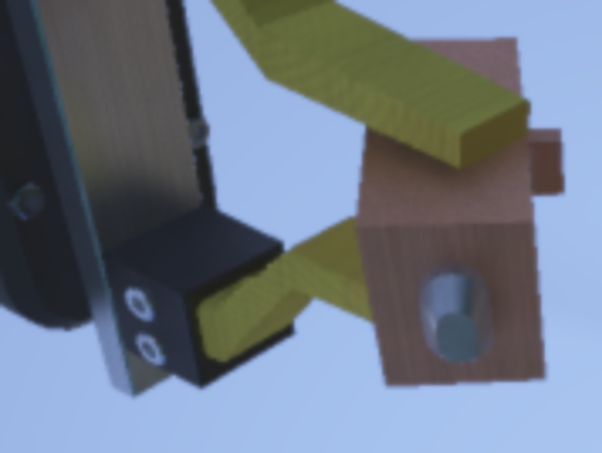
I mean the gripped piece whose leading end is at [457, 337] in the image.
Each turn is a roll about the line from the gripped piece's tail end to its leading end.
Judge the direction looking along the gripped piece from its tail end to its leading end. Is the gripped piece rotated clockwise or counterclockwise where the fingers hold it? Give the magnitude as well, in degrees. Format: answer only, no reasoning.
6° clockwise

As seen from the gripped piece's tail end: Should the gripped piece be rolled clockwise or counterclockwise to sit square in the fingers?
Counterclockwise

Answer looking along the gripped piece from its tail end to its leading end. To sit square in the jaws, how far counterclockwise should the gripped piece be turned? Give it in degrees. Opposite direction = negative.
6
